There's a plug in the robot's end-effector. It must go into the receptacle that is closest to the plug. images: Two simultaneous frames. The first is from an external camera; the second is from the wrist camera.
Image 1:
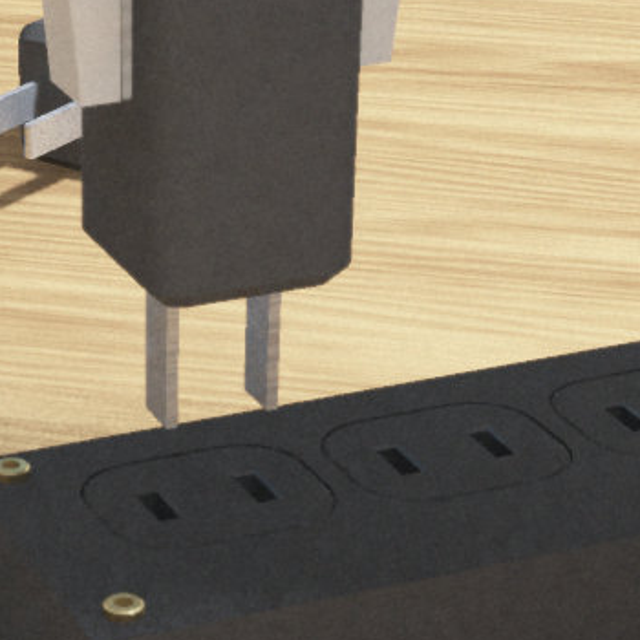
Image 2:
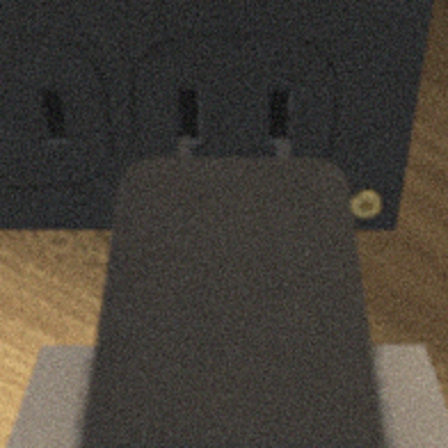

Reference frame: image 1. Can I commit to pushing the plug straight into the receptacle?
Yes. It's lined up and straight, so guide it straight in.
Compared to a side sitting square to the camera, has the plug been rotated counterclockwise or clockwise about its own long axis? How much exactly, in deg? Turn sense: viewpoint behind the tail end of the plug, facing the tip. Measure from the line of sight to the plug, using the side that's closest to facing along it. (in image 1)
counterclockwise, 24°
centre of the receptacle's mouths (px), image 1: x=208, y=495
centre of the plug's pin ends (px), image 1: x=211, y=410
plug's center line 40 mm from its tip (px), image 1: x=217, y=85
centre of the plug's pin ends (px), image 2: x=234, y=158
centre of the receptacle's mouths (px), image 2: x=234, y=117
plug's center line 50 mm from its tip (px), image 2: x=233, y=446
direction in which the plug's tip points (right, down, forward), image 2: [0.00, -0.75, 0.66]
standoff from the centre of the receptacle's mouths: 11.4 mm
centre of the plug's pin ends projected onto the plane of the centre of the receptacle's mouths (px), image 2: x=234, y=113
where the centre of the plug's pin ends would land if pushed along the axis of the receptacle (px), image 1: x=209, y=496
